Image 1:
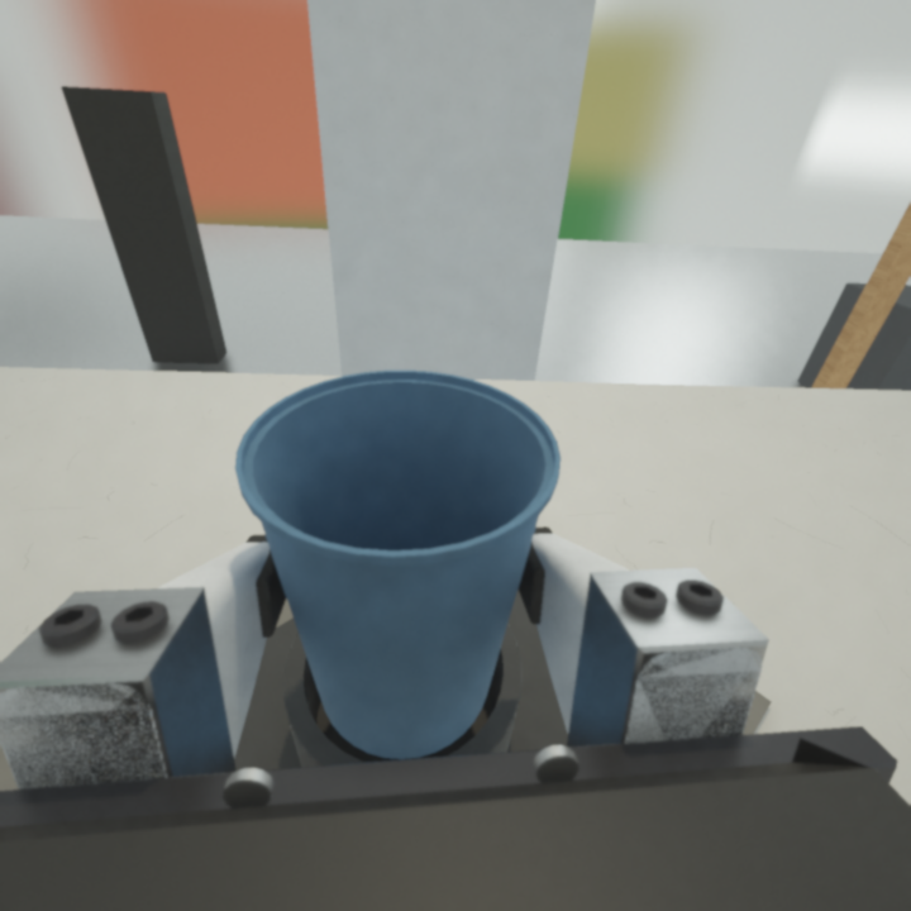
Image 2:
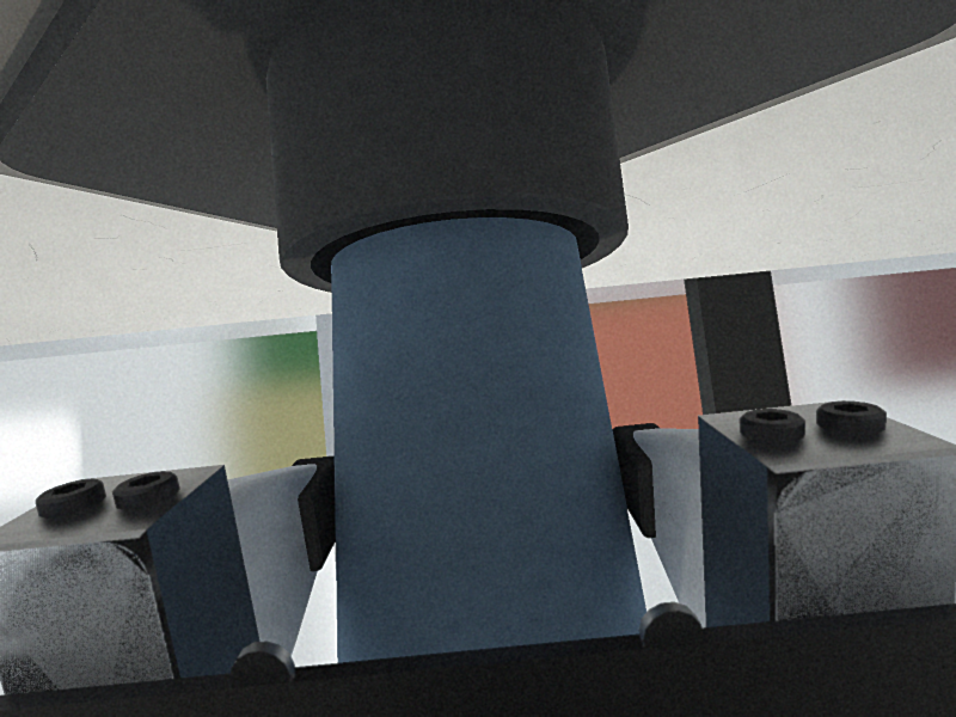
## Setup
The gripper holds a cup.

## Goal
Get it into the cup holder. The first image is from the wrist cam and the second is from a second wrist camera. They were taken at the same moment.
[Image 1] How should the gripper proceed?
It's lined up and straight, so slide it straight in.
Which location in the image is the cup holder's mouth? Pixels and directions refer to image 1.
(405, 658)
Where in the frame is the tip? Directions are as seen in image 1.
(405, 667)
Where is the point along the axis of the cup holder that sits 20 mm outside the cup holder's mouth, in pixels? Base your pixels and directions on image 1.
(404, 615)
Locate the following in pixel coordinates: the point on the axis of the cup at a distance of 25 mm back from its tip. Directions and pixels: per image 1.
(405, 611)
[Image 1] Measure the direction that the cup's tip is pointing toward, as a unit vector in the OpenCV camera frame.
[-0.05, 0.82, 0.57]
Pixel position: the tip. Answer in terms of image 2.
(455, 260)
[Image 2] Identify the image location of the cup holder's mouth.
(456, 261)
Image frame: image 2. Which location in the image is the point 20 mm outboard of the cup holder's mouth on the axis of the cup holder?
(466, 360)
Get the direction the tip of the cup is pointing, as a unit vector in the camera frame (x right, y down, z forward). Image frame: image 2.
[-0.10, -0.99, 0.09]
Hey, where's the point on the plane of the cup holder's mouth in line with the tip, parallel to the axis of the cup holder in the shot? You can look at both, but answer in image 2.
(455, 257)
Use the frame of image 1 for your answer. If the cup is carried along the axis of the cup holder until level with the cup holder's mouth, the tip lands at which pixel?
(405, 668)
